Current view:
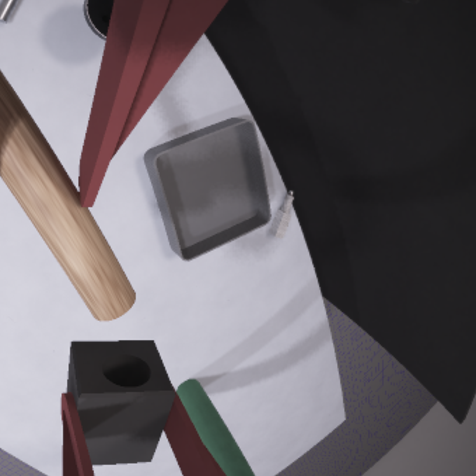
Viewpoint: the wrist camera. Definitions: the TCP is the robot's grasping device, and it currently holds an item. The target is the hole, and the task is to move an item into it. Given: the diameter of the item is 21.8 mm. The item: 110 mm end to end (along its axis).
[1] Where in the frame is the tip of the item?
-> [113, 303]

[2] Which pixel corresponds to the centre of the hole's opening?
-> [126, 370]

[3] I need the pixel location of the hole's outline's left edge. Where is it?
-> [102, 365]

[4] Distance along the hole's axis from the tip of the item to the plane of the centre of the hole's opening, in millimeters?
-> 25 mm

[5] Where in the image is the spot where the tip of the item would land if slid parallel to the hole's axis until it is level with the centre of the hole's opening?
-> [107, 347]

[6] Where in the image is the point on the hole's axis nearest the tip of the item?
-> [135, 325]

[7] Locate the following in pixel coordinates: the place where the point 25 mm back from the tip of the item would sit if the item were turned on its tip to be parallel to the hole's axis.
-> [120, 252]

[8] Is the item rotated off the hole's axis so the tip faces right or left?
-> right

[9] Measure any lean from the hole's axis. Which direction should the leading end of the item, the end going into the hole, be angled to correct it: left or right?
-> left

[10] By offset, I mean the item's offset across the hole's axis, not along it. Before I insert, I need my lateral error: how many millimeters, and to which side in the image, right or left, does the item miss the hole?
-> 11 mm, left

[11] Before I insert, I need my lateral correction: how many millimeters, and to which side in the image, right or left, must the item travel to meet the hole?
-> 11 mm, right

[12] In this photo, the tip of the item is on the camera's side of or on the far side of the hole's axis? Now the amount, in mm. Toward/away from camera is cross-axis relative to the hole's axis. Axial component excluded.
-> 15 mm to the far side

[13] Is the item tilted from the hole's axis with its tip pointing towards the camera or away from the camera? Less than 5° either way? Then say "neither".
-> away

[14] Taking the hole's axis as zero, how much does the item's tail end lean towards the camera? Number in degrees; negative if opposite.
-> +11
